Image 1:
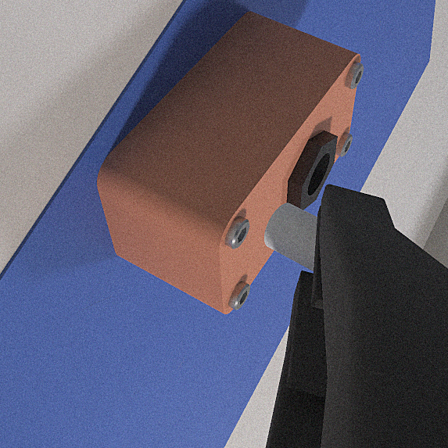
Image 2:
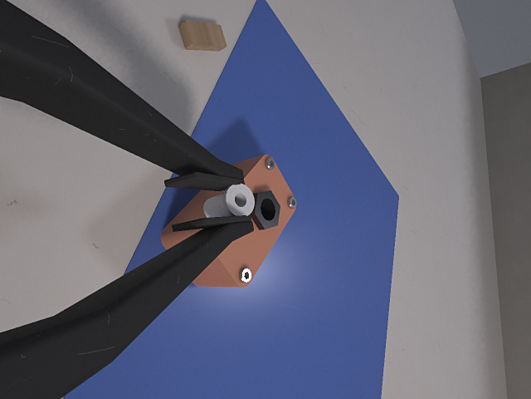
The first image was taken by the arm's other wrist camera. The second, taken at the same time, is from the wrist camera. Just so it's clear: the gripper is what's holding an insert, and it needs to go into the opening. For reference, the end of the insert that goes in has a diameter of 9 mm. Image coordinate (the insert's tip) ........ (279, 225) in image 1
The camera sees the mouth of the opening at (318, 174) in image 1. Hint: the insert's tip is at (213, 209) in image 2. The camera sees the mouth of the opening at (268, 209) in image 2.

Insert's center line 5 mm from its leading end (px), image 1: (300, 236)
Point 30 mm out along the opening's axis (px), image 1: (433, 227)
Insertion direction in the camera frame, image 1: [-0.87, -0.40, 0.30]
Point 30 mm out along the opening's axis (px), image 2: (319, 201)
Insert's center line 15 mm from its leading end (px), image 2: (234, 202)
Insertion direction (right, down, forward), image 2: [-0.76, 0.14, 0.63]
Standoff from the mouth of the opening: 7.5 mm
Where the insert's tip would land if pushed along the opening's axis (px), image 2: (201, 211)
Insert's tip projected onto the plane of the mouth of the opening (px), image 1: (244, 208)
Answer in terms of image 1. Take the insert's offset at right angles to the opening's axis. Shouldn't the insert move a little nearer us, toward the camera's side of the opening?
No
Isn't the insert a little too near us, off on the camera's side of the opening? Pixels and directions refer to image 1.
Yes
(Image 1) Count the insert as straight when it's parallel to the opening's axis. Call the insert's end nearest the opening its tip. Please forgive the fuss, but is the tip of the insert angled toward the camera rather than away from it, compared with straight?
No
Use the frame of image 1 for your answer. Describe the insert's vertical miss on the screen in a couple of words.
Too far down
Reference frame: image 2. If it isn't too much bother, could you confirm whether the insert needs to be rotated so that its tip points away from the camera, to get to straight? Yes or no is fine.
No
